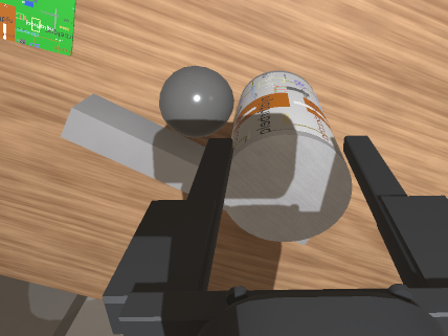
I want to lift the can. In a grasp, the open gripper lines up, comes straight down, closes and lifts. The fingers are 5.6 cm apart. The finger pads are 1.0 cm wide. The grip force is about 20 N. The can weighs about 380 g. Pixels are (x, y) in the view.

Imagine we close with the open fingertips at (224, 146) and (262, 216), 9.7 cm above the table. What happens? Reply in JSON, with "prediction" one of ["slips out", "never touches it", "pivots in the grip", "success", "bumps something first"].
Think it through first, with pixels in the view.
Way in: a finger hits the can at (256, 236).
Answer: {"prediction": "bumps something first"}
